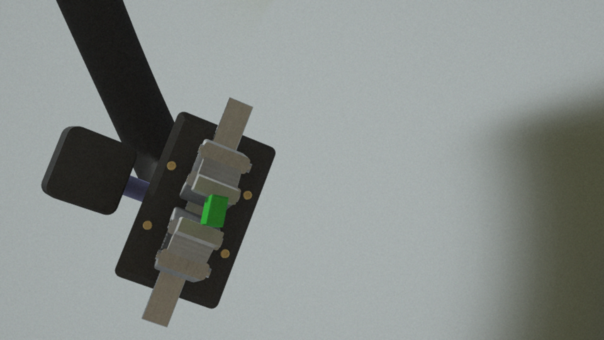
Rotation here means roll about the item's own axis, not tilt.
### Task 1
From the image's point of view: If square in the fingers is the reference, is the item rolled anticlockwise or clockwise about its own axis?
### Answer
anticlockwise

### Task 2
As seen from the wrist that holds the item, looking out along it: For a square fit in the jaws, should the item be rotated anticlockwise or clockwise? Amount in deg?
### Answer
9.5° anticlockwise
